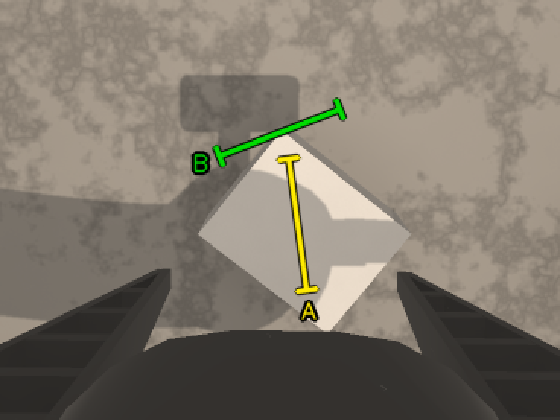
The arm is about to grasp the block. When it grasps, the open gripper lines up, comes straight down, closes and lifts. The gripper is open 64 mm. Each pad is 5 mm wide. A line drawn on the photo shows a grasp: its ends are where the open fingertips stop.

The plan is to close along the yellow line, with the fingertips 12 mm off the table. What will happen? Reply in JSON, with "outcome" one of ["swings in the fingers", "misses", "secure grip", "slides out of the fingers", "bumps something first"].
{"outcome": "bumps something first"}
